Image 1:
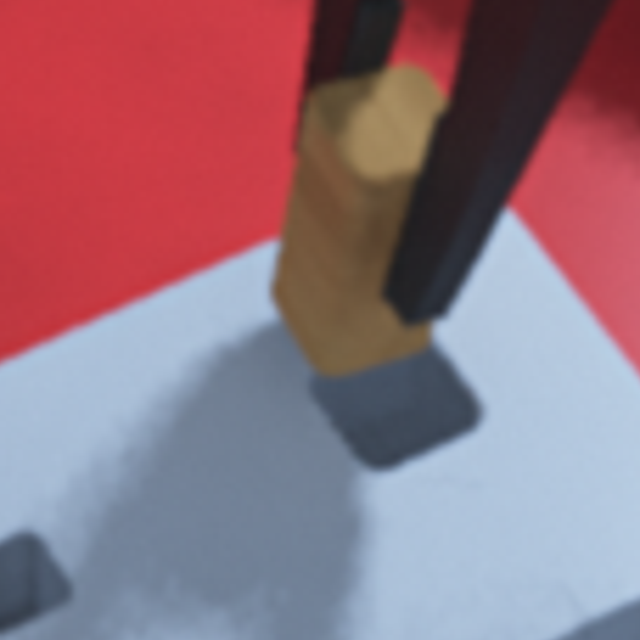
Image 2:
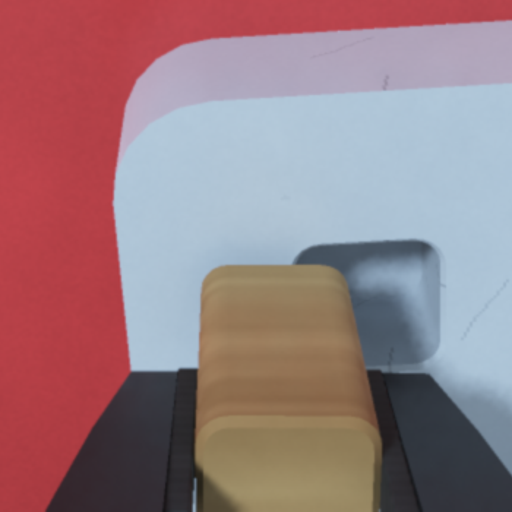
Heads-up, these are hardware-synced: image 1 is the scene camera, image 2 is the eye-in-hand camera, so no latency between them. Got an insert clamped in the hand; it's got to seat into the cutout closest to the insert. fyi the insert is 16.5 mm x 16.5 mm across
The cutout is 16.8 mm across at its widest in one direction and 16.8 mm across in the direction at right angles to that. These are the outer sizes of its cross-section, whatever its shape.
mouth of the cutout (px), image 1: (396, 398)
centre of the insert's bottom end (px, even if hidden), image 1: (349, 318)
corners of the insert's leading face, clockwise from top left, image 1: (267, 290), (375, 258), (431, 346), (322, 380)
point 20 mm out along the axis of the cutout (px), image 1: (402, 295)
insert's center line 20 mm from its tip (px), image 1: (373, 207)
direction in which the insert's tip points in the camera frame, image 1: [-0.16, 0.79, 0.59]
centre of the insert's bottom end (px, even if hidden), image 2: (273, 329)
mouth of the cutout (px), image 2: (368, 308)
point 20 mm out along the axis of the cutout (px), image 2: (389, 415)
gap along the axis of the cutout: 3.0 mm
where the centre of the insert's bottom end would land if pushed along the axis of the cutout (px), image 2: (272, 315)
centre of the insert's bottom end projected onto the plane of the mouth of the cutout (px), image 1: (348, 334)

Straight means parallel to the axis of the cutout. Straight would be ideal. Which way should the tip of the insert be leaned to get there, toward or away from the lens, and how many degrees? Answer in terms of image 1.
Away from the lens, 4°

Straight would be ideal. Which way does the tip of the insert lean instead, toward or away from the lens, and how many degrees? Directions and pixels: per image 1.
Toward the lens, 4°

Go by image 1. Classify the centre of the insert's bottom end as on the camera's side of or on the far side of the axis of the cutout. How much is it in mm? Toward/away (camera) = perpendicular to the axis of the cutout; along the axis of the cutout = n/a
far side, 9.3 mm

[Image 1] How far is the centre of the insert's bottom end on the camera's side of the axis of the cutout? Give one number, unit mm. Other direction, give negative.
-9.3

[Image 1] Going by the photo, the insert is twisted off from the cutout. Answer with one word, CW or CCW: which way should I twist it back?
CCW

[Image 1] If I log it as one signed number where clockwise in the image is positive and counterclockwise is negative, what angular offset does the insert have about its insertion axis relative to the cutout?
4°

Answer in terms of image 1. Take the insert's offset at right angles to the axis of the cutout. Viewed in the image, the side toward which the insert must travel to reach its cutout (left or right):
Right

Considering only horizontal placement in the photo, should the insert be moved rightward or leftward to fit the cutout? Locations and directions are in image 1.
It should be moved rightward.

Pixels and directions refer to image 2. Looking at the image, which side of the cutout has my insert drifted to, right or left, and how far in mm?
Left, 11.2 mm

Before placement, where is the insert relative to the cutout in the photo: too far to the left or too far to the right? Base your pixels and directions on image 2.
It's too far to the left.

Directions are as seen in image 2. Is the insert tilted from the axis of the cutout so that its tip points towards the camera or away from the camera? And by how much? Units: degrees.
away, 8°

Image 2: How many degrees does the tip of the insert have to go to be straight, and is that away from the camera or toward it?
8°, toward the camera
